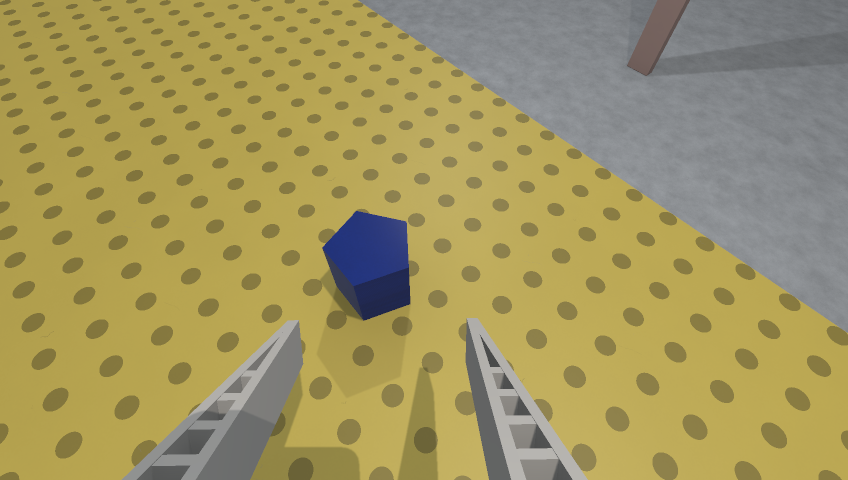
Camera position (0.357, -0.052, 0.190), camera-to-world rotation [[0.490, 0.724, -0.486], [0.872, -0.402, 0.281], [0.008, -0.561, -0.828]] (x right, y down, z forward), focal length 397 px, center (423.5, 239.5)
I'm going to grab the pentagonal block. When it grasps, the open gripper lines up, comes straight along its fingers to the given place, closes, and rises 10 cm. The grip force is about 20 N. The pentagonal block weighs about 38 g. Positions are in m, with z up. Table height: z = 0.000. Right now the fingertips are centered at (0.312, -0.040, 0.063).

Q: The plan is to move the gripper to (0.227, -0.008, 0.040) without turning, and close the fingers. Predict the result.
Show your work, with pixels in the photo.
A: Open fingertips: (316, 184) and (424, 183)
Their height above the table: 0.040 m
Way in: clear.
Between the pads: nothing. They close 0.003 m to the side of it.
Answer: The fingers miss it, and close on air.
